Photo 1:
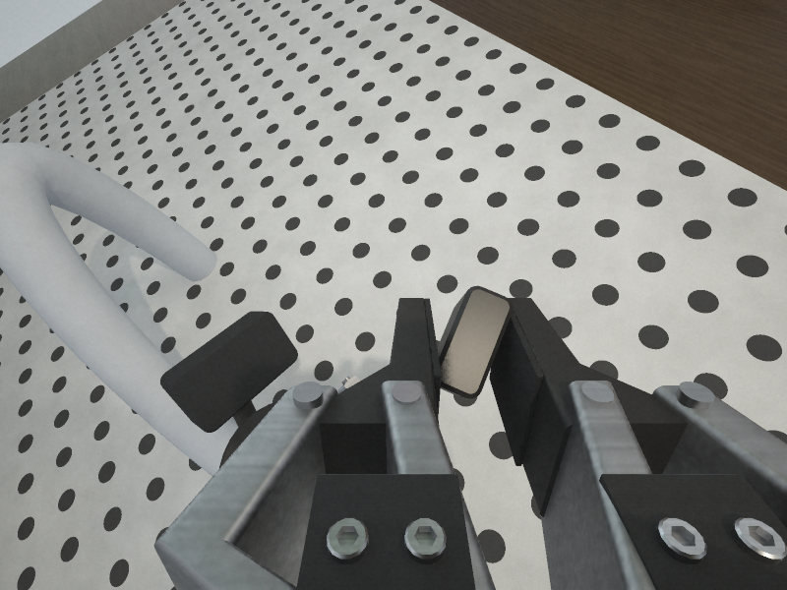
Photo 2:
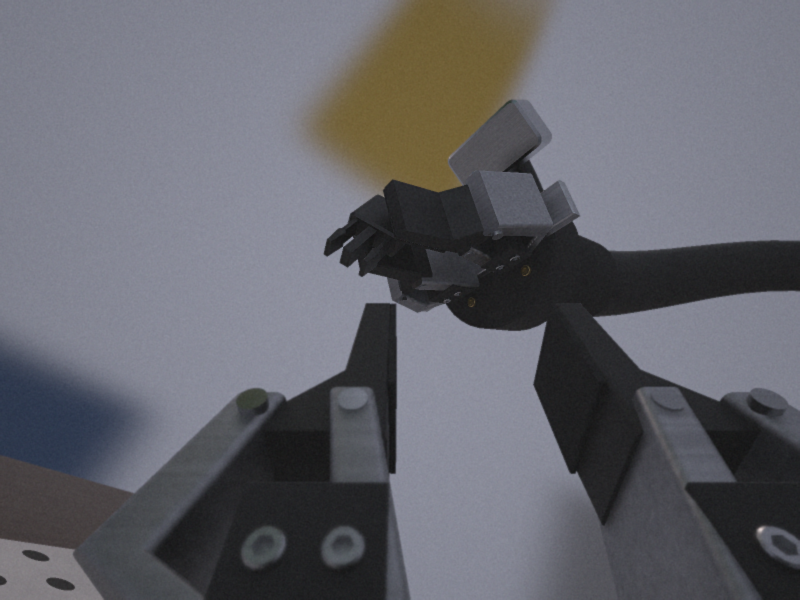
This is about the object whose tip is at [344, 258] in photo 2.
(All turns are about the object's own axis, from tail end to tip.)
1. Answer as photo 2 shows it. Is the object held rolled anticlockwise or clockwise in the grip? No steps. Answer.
Anticlockwise
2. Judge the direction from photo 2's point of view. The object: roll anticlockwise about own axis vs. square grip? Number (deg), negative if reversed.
23.8
